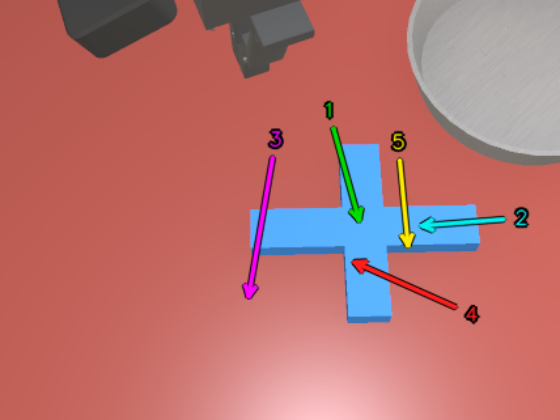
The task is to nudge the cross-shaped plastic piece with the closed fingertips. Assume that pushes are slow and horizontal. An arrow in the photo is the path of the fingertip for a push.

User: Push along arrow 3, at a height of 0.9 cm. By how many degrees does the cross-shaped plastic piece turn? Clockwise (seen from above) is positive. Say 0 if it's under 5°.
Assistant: -38
